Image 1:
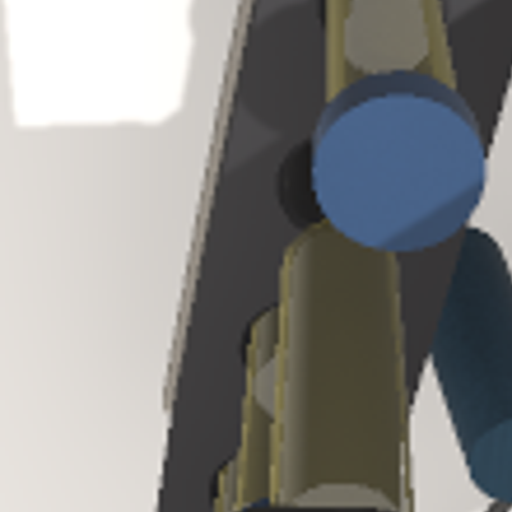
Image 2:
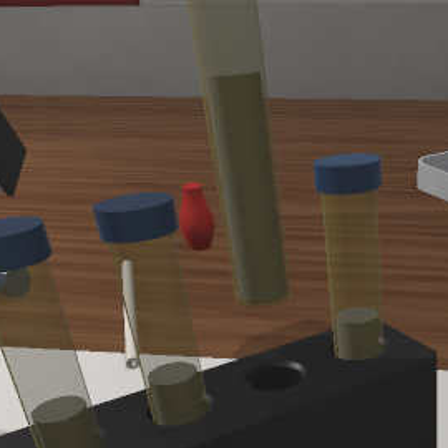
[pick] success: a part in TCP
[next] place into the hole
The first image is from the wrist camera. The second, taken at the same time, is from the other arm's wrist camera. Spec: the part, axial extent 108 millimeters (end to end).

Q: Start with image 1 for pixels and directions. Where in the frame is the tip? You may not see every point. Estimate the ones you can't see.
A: (339, 266)

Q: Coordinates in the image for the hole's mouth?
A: (338, 187)

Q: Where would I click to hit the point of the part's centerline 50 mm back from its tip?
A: (341, 479)

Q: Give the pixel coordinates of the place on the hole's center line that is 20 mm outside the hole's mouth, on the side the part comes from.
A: (338, 246)

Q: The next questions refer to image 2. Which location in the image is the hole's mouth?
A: (275, 375)

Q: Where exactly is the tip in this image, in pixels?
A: (264, 298)

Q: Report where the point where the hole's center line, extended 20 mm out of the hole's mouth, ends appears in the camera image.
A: (267, 316)

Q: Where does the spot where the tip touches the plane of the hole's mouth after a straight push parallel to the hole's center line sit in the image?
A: (275, 375)

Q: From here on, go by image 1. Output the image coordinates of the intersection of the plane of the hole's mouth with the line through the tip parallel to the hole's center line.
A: (339, 188)
